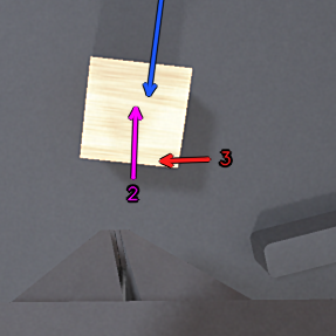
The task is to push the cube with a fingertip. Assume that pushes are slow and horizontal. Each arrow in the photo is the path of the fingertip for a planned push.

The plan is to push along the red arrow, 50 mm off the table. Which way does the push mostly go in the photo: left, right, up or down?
left

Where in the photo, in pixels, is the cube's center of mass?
(129, 110)

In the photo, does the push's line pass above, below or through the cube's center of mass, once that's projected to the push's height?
Below it

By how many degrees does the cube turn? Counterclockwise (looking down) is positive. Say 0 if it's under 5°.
-17
